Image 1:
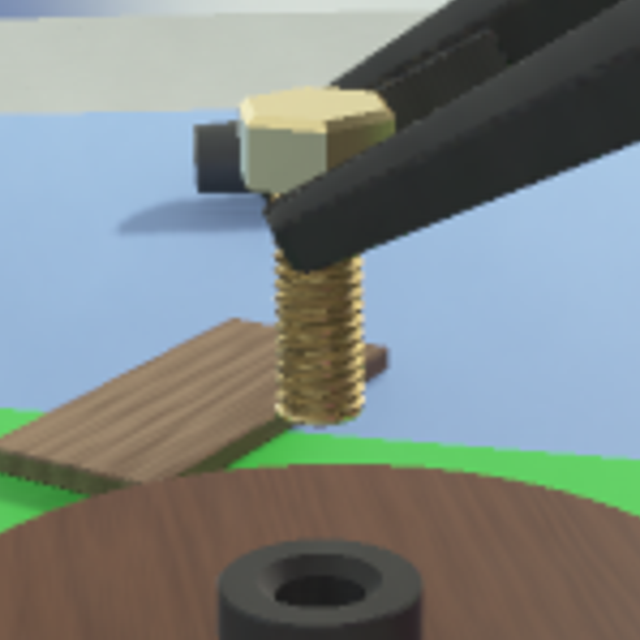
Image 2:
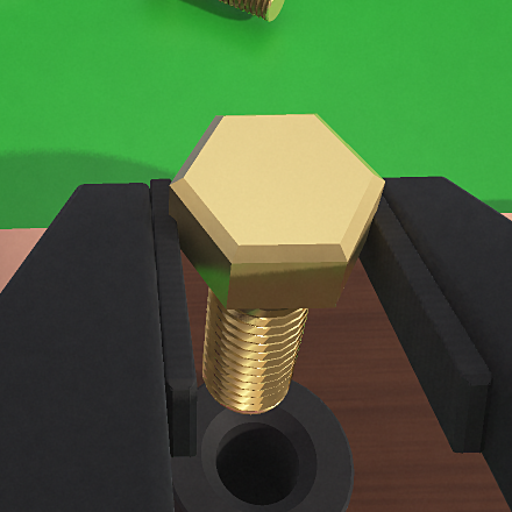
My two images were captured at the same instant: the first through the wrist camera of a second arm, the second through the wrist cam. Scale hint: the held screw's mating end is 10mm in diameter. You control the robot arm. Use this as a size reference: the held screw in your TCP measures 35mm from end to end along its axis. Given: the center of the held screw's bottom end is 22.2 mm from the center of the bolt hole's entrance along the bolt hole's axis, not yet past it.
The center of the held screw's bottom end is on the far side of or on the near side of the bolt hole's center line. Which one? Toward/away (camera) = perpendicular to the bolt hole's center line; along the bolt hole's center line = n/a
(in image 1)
near side
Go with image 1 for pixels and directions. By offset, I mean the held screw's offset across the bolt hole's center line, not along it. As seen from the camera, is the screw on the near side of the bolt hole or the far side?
near
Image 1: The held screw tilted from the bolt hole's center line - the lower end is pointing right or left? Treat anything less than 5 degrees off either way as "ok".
ok
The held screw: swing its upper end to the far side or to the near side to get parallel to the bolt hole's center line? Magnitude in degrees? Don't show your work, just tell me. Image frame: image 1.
0 degrees
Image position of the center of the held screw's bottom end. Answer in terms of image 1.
[320, 411]
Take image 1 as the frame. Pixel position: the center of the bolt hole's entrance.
[319, 580]
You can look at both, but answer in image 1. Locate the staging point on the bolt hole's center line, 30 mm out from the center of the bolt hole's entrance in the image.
[317, 334]
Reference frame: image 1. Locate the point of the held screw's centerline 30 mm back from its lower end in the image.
[316, 147]
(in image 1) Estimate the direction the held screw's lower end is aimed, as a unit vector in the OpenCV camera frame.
[0.04, 0.94, 0.34]
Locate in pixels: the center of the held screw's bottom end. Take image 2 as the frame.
[246, 373]
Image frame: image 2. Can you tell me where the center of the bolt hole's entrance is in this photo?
[258, 456]
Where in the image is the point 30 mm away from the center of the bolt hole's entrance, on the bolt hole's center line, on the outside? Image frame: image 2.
[283, 339]
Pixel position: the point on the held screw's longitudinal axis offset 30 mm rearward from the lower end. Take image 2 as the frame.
[272, 211]
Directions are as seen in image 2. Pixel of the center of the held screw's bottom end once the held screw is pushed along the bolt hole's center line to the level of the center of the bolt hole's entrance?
[232, 455]
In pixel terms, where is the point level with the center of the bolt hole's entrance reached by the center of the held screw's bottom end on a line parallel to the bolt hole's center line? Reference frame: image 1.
[321, 592]
